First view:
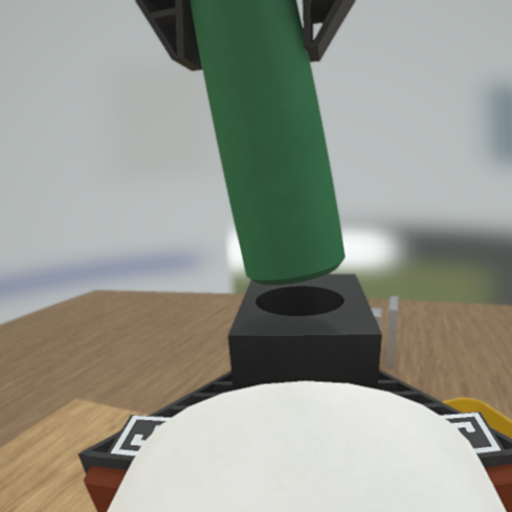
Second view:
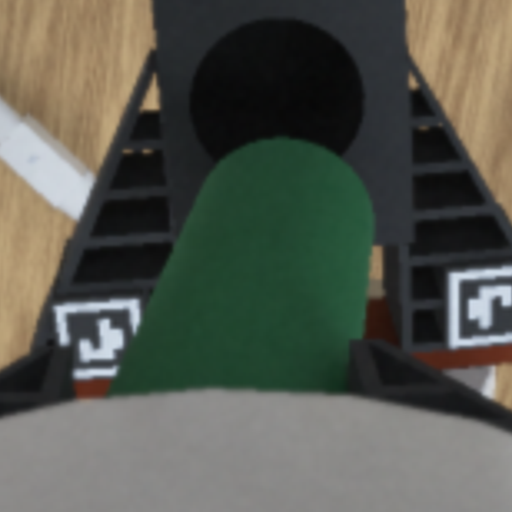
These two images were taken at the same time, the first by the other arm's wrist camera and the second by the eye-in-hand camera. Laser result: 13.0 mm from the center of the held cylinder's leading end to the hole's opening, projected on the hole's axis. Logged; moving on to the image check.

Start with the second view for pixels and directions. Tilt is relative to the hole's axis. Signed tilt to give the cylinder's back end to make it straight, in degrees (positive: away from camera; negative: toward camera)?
+2.2°
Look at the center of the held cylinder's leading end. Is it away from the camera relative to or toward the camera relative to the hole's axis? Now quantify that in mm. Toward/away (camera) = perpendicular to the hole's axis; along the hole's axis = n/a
Away, 13.8 mm
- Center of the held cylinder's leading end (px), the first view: (296, 271)
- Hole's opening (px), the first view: (299, 299)
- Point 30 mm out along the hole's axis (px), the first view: (298, 201)
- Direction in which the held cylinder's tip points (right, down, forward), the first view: [0.18, 0.92, 0.34]
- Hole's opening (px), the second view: (277, 103)
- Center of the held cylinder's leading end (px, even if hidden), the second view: (285, 218)
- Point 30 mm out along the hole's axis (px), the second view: (291, 171)
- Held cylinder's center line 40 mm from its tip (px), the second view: (250, 343)
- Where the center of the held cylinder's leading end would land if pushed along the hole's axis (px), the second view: (280, 186)
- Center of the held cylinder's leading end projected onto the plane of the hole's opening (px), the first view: (297, 316)
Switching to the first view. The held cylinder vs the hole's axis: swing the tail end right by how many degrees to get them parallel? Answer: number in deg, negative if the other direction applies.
9.6
